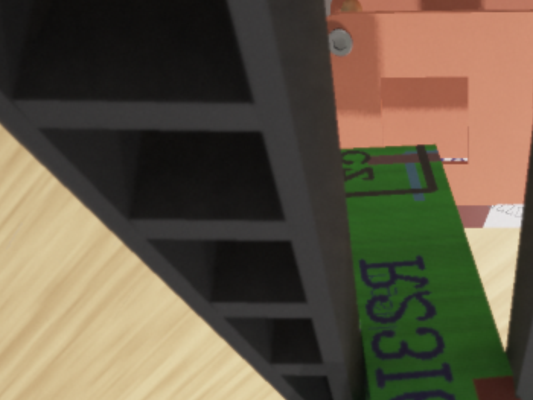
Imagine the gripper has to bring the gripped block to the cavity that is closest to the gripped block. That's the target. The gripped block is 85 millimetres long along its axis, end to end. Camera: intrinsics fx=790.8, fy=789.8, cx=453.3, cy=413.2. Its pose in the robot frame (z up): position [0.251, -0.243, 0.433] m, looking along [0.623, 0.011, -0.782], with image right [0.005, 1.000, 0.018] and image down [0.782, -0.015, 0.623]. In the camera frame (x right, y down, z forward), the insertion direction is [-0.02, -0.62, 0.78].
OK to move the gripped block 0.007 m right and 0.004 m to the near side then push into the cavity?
No. Swing the gripped block's back end 9.2° left and 5.0° to the near side, pivoting on its tip. Then make that move, and slide it straight in.
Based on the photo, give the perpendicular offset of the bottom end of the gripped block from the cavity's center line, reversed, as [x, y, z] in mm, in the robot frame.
[-3.0, 7.3, 0.0]
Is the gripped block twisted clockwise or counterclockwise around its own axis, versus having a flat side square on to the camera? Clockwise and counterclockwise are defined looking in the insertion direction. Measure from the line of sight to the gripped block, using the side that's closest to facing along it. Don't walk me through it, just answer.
Clockwise
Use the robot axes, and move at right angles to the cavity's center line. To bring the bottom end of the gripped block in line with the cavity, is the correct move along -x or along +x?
-x
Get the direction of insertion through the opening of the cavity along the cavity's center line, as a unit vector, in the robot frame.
[0.00, 0.00, -1.00]
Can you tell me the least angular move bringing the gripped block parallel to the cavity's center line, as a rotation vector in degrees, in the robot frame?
[9, -6, 0]
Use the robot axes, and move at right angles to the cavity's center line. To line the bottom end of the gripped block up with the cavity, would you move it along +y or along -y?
+y
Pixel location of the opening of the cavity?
[425, 122]
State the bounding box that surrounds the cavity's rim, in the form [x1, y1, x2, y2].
[378, 76, 468, 165]
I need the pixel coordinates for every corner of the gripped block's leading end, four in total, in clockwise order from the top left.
[340, 150], [431, 146], [430, 225], [346, 230]
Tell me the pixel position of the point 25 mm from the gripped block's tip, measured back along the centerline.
[402, 258]
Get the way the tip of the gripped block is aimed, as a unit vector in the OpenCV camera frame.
[-0.17, -0.69, 0.70]
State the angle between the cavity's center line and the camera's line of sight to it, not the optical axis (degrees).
18.3
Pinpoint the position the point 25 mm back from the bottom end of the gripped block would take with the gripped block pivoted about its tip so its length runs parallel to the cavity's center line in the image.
[380, 246]
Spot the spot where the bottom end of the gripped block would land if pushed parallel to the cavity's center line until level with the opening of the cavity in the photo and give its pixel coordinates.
[393, 135]
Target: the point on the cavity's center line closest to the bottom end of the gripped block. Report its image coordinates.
[423, 174]
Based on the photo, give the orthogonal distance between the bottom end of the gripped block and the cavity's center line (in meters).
0.008
